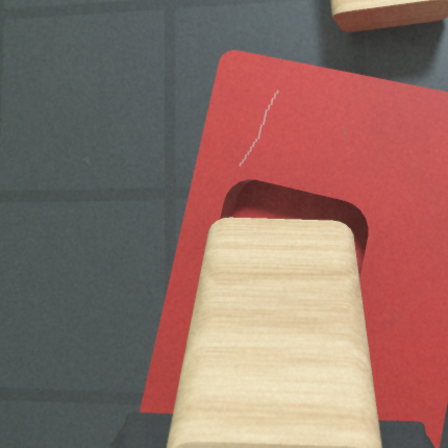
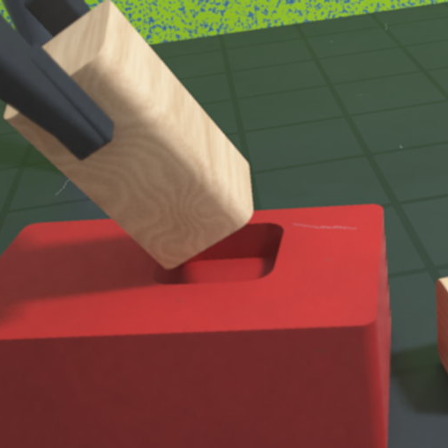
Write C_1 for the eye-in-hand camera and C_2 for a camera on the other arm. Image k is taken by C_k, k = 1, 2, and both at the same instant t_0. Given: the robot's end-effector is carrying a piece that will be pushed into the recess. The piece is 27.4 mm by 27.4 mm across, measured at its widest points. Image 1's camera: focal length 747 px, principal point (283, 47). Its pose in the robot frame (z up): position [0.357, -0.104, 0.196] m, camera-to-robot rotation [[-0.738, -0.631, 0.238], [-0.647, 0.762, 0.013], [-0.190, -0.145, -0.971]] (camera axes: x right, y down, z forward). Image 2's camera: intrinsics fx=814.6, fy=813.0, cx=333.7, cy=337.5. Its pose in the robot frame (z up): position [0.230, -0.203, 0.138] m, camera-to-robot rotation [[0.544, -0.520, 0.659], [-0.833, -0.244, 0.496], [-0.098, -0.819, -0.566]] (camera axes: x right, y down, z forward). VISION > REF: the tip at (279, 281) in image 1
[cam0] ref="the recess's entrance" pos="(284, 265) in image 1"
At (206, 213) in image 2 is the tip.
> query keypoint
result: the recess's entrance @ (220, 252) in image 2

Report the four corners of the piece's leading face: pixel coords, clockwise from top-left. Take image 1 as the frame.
(207, 216), (355, 221), (347, 342), (208, 337)
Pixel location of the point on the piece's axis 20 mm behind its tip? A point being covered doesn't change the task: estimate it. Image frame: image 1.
(277, 356)
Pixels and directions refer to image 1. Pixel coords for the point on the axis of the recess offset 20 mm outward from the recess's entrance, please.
(263, 280)
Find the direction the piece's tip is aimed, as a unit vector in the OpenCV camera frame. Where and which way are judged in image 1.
[0.01, -0.33, 0.95]
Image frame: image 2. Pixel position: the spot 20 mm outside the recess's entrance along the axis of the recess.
(205, 180)
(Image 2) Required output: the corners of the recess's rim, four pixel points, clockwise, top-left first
(176, 227), (286, 221), (270, 280), (146, 285)
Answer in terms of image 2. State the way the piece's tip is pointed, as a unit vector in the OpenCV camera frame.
[0.52, 0.56, 0.65]
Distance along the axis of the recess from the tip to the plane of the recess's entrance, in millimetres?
11.9 mm
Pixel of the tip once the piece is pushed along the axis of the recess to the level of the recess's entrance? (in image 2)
(215, 255)
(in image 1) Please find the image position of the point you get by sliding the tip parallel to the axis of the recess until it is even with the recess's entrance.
(290, 272)
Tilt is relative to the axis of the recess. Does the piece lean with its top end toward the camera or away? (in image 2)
toward
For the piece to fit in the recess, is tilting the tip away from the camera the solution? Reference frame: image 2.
No
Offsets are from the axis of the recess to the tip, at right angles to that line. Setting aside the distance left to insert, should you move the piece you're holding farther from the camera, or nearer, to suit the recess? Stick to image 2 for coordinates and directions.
Farther
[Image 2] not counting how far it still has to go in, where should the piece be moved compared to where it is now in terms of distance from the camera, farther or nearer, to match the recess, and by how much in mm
farther, 1.2 mm
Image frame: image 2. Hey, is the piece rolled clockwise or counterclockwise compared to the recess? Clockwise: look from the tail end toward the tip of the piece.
counterclockwise
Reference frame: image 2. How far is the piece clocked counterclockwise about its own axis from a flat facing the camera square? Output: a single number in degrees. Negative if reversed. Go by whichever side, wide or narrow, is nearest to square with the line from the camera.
-23
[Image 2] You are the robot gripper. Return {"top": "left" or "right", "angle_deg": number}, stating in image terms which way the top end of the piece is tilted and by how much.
{"top": "left", "angle_deg": 28}
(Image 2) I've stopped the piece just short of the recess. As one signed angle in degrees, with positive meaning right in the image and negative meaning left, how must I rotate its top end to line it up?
28°
